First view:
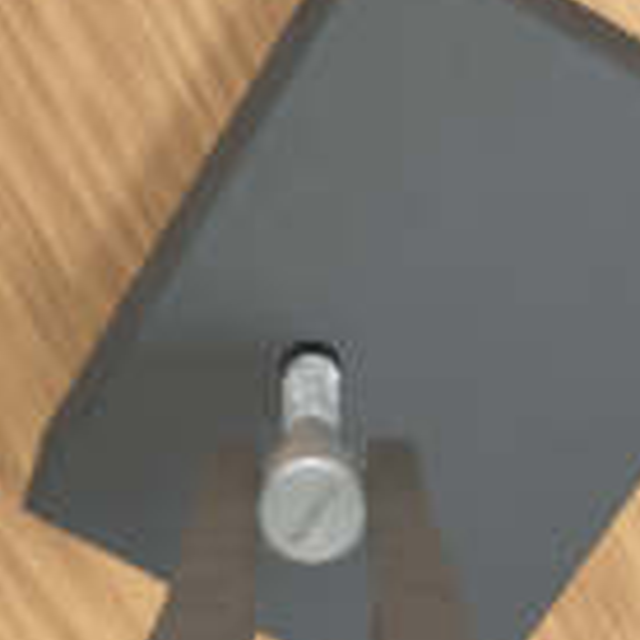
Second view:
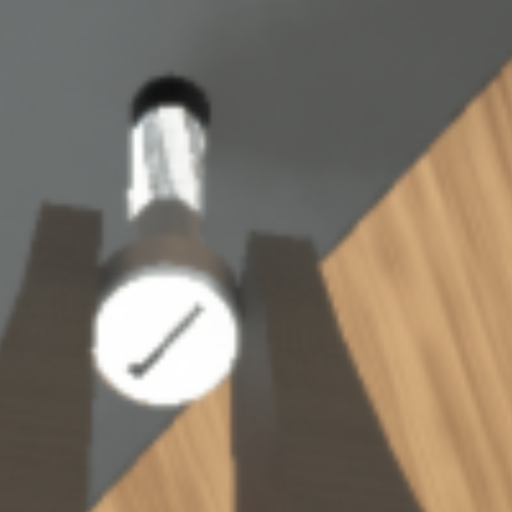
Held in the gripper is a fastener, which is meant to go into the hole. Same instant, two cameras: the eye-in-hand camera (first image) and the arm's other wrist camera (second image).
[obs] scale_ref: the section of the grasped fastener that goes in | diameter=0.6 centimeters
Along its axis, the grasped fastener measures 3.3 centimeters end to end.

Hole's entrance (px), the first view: (311, 368)
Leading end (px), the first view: (312, 377)
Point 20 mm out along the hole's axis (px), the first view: (311, 444)
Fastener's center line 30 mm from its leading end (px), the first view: (312, 499)
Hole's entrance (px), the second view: (170, 112)
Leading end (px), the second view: (168, 136)
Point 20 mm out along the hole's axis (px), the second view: (168, 221)
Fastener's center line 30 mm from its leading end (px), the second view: (165, 317)
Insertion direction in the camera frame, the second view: [-0.01, -0.25, 0.97]
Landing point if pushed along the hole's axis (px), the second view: (168, 117)
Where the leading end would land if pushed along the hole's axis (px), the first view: (311, 364)
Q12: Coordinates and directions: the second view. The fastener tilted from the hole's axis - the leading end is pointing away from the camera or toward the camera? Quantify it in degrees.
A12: 0°
